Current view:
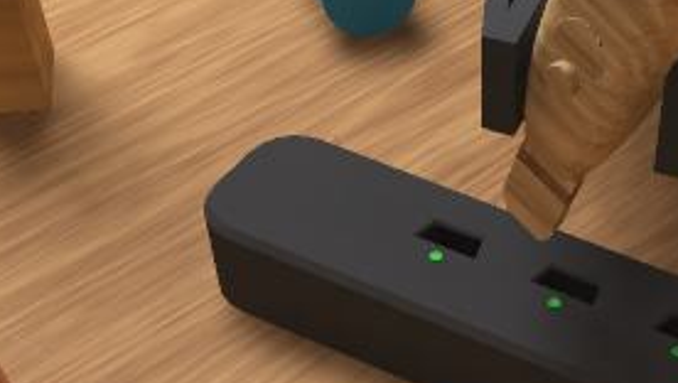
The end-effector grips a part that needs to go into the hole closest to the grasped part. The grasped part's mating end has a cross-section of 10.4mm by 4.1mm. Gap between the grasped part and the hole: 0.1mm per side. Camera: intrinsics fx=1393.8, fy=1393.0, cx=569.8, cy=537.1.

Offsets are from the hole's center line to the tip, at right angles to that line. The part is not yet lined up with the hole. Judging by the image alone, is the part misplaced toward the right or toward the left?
Toward the left

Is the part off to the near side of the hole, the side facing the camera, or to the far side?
near

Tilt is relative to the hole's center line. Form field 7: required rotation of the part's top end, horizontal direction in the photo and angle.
Left, 16°

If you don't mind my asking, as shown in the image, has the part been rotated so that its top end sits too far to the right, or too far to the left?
Its top end sits 16° too far to the right.

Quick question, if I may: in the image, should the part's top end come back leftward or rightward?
It should come back 16° leftward.

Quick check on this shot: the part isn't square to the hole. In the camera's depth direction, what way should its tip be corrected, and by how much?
Toward the camera, 8°

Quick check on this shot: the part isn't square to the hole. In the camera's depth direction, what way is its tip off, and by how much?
Away from the camera, 8°

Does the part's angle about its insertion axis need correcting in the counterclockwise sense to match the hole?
Yes.

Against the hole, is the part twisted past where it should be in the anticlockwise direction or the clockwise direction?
clockwise
